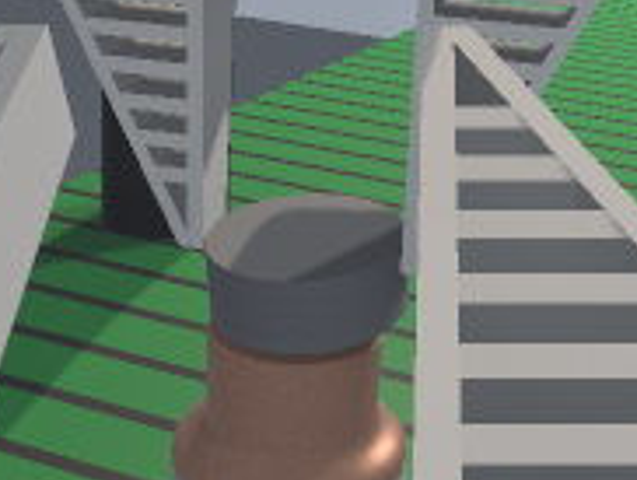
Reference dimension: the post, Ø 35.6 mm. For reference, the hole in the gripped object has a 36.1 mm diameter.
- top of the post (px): (296, 324)
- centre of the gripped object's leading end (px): (310, 303)
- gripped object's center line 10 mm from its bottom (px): (307, 259)
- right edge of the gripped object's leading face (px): (407, 297)
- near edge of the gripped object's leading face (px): (309, 354)
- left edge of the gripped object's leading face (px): (211, 308)
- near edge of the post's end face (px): (293, 364)
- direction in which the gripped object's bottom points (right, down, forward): [0.01, 0.94, 0.35]
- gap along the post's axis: 0.37 cm
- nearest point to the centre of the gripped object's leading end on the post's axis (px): (296, 308)
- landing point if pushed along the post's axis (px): (309, 319)
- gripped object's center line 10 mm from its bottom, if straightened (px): (312, 258)
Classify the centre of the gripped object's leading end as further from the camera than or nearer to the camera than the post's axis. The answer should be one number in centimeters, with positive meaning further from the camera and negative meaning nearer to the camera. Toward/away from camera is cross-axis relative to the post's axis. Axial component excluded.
+0.26
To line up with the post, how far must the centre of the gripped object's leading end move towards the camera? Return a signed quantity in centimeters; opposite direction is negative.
+0.26
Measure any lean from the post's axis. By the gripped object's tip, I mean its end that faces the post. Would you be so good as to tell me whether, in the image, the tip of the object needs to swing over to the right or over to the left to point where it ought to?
It needs to swing 5° over to the left.
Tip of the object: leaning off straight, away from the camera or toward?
Away
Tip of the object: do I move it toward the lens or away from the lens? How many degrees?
Toward the lens, 4°
